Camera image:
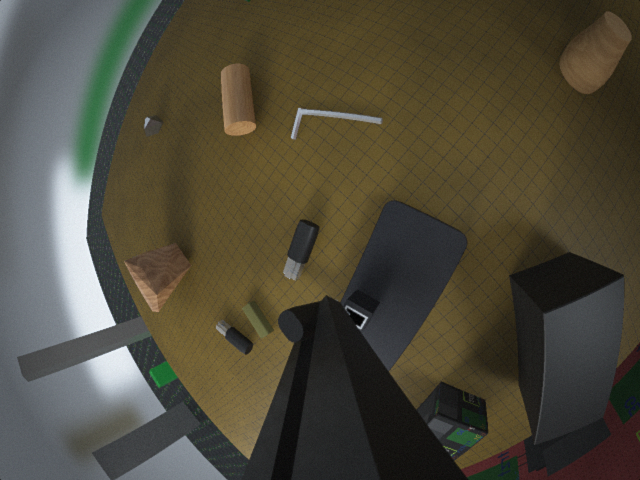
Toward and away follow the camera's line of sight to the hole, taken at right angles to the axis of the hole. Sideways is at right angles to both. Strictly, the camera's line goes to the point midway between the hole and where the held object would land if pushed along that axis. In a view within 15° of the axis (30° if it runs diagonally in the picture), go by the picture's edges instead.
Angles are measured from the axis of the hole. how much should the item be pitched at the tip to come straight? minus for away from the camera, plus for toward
+3.7°
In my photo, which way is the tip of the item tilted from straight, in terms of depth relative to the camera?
Away from the camera
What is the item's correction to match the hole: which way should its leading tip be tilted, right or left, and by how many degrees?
Left, 12.7 degrees
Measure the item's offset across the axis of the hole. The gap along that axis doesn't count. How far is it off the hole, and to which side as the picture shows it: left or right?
9 mm to the left
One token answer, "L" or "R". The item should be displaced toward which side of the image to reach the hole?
R
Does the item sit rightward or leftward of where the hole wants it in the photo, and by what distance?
Leftward, 9 mm
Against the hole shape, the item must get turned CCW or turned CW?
CCW
